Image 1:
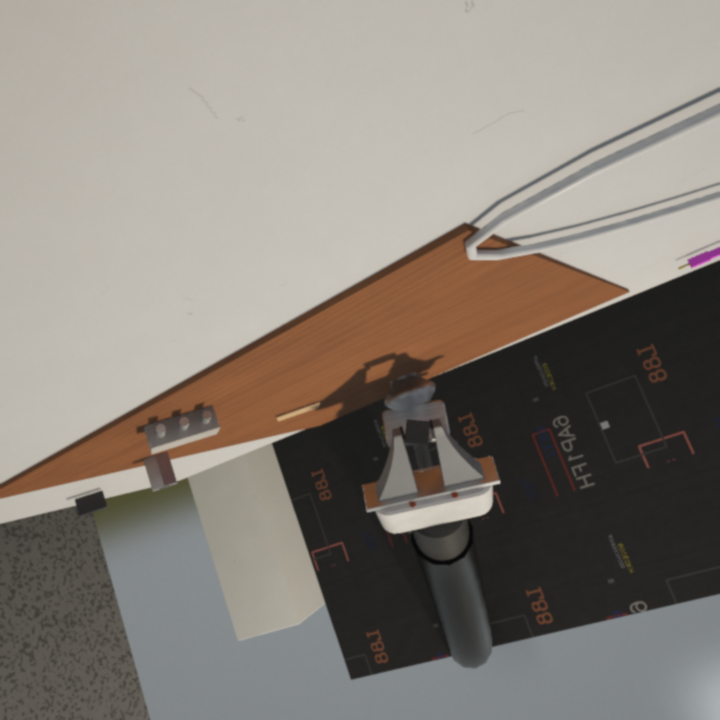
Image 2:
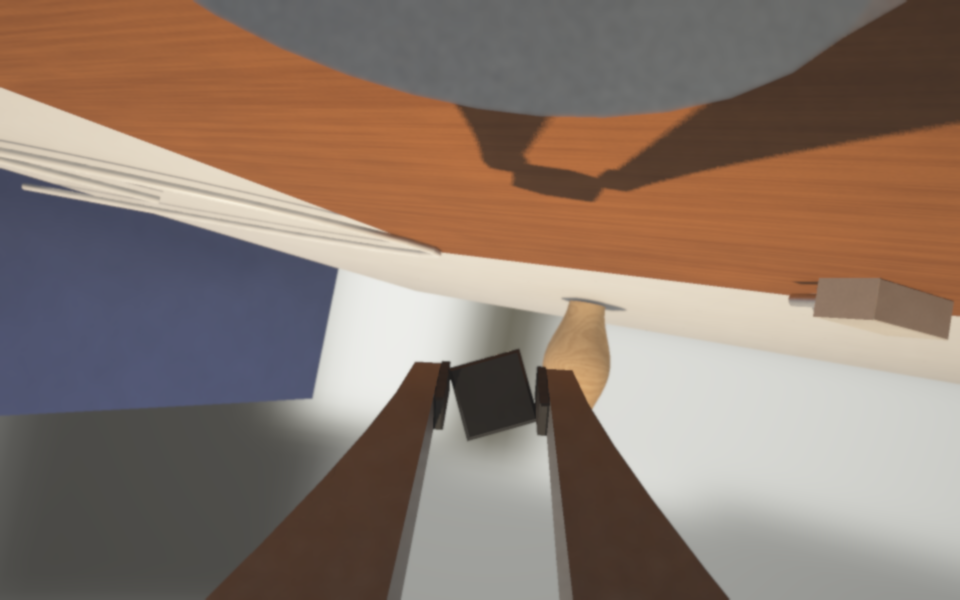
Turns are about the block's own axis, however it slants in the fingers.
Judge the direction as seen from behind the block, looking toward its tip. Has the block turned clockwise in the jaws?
No

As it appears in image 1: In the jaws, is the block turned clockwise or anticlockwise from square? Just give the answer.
Clockwise

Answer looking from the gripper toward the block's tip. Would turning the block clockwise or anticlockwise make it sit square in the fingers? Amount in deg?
18.7° clockwise

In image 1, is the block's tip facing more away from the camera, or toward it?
Toward

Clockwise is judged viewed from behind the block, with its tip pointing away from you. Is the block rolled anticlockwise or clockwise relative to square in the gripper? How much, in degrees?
18.7° anticlockwise
